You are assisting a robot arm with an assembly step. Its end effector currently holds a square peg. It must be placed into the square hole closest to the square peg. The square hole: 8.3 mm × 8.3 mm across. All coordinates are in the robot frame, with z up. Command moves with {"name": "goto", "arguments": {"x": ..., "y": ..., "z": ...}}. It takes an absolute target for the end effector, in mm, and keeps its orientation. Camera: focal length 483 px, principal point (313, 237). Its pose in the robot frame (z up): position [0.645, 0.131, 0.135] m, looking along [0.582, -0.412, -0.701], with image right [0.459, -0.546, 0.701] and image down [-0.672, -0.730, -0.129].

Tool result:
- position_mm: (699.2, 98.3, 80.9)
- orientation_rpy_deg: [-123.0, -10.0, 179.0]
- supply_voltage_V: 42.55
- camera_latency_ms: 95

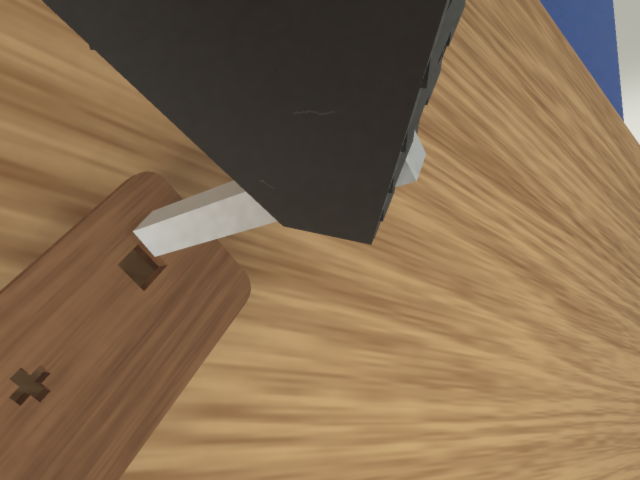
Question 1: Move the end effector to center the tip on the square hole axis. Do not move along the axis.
{"name": "goto", "arguments": {"x": 694.5, "y": 94.0, "z": 80.9}}
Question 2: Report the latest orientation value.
[-123.0, -10.0, 179.0]
